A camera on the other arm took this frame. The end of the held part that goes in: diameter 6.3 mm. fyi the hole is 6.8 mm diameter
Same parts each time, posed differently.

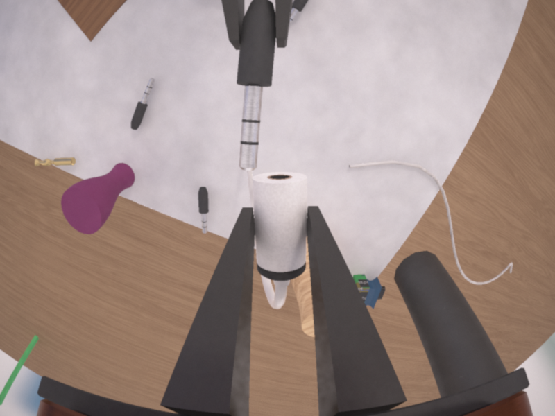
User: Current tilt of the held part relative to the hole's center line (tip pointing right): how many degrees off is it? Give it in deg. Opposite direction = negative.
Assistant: -6
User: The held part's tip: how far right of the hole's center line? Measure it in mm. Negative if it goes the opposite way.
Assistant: -10.8
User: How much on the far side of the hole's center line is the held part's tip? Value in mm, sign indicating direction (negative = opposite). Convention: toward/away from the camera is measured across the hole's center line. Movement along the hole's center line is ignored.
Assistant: 6.0

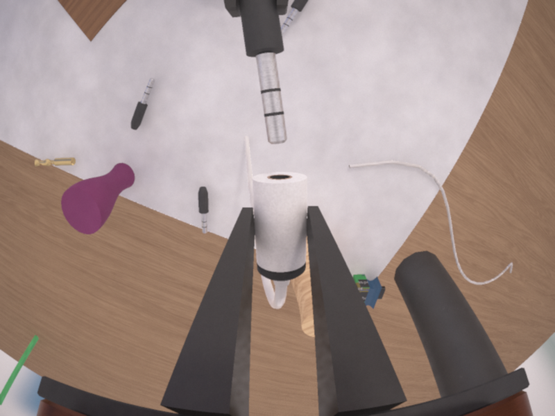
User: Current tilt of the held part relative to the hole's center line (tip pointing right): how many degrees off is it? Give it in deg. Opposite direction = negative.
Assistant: 6
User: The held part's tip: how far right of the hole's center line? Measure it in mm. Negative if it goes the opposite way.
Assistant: -0.3
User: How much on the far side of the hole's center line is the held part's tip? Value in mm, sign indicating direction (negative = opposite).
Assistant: -1.4

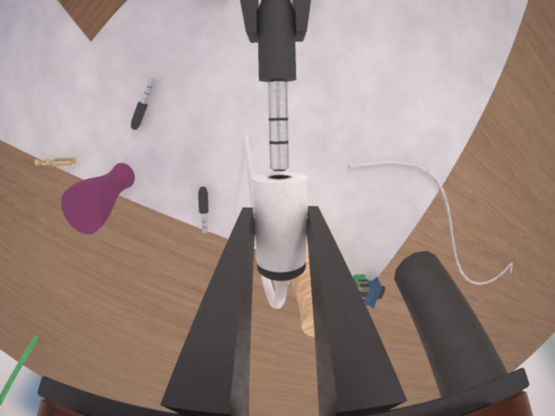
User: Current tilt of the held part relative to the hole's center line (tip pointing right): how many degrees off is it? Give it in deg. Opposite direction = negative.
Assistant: 0
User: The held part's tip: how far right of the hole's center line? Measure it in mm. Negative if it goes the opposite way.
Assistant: 0.0
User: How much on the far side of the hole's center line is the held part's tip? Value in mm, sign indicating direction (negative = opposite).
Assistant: 0.0
